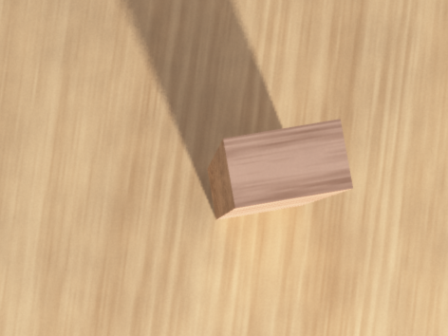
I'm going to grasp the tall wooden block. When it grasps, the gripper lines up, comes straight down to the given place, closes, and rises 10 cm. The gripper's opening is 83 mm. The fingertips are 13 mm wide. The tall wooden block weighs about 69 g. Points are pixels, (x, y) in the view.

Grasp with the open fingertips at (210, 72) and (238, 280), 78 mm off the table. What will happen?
It's held firmly, and lifts cleanly.
